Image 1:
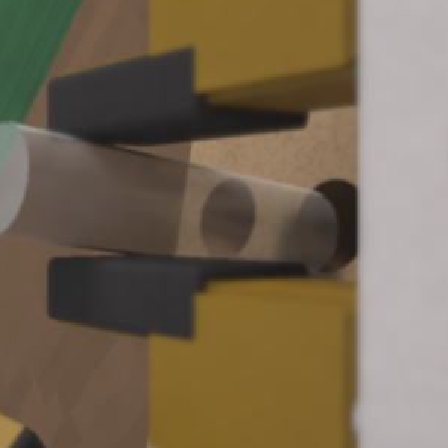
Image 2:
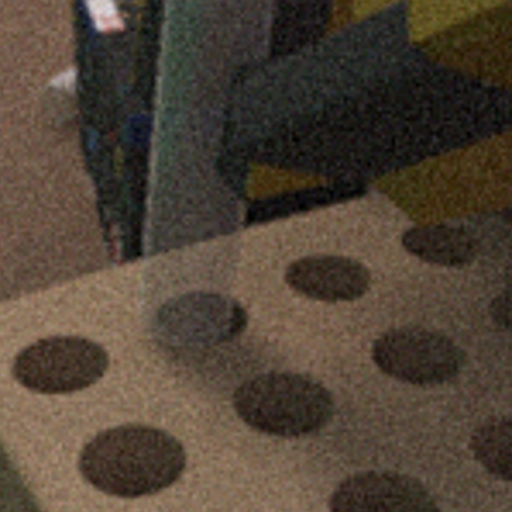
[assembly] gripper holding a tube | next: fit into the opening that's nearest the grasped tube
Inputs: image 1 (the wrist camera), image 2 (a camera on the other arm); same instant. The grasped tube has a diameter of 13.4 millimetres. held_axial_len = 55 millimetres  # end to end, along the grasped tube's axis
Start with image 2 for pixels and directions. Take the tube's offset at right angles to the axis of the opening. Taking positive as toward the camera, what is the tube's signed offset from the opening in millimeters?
+3.4 mm
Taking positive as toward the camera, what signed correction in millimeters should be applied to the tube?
-3.4 mm
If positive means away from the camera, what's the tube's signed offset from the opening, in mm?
-3.4 mm
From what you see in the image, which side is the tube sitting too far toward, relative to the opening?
The left
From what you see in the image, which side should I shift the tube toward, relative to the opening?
The right
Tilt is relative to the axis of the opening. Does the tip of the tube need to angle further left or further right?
Further right
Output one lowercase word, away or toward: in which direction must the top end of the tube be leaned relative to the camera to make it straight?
toward
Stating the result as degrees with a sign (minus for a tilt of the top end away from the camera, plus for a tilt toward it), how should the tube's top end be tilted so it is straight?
+2°
